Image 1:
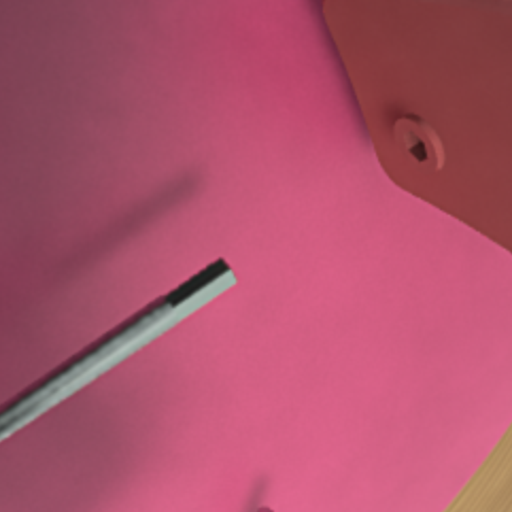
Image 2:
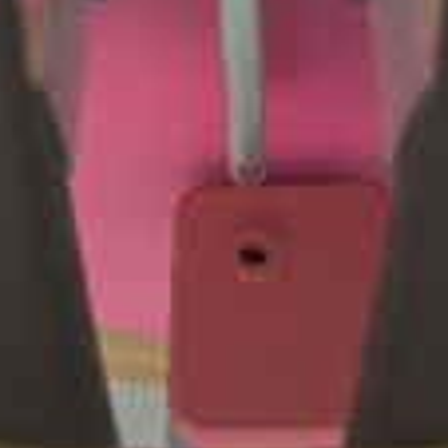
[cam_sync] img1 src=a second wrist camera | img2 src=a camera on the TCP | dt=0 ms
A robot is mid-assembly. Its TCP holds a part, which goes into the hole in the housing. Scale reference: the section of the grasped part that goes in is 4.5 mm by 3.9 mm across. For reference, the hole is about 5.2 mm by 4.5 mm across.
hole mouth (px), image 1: [415, 146]
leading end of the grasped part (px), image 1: [228, 269]
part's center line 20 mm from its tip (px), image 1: [111, 348]
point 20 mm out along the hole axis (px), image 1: [325, 205]
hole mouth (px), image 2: [254, 254]
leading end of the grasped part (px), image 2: [248, 174]
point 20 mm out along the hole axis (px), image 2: [256, 220]
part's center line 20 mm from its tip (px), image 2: [246, 121]
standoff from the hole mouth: 37.1 mm
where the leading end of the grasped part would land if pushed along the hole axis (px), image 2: [245, 245]
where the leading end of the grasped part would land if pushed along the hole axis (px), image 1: [409, 151]

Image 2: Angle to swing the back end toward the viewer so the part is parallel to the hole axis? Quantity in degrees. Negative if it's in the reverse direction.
0

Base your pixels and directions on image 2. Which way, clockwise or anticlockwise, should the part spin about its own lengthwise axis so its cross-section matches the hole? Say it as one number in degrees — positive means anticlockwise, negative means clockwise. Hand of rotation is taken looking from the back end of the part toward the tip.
0

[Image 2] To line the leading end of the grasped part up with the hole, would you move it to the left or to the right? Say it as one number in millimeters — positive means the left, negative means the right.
-1.4

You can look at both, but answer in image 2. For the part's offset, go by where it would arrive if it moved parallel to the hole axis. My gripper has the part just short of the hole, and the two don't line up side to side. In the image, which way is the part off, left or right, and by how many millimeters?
Left, 1.4 mm

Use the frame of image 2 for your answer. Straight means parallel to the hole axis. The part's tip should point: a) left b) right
a

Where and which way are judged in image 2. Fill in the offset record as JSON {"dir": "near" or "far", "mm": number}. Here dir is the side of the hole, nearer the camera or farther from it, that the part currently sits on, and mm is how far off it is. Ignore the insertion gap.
{"dir": "far", "mm": 1.6}

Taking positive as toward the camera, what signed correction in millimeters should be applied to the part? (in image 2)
+1.6 mm
